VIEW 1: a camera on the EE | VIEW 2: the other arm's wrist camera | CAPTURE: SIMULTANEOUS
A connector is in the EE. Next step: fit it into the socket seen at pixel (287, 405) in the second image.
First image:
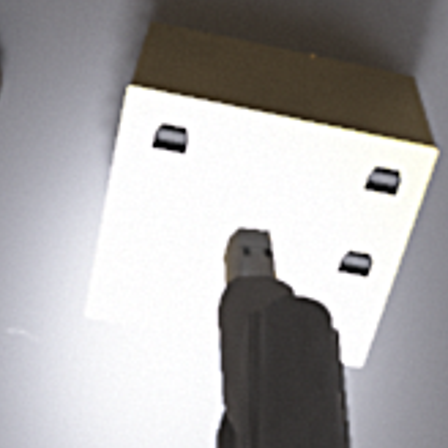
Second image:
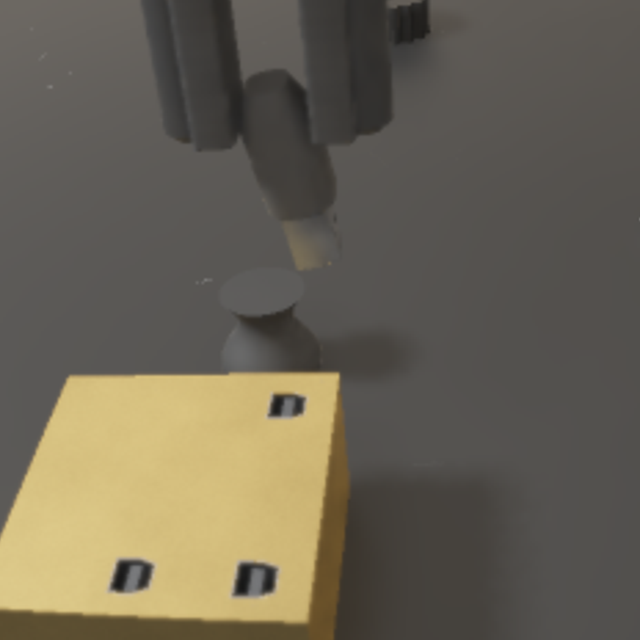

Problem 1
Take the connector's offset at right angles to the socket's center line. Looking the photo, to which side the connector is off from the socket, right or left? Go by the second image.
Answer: Right
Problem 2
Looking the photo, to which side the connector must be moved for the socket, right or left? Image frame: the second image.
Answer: Left
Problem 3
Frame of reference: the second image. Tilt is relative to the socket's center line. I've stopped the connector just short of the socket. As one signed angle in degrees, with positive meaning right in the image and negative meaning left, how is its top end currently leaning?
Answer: -9°
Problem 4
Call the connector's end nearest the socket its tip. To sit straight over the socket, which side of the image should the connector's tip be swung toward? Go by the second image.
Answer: Left
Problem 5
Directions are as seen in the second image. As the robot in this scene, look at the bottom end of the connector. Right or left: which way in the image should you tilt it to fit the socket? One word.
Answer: left
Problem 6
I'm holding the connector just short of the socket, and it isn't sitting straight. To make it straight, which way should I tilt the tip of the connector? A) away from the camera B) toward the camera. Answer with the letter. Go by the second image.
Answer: B
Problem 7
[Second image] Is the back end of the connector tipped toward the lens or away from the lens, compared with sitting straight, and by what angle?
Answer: Toward the lens, 7°
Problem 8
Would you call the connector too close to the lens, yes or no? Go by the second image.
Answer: Yes
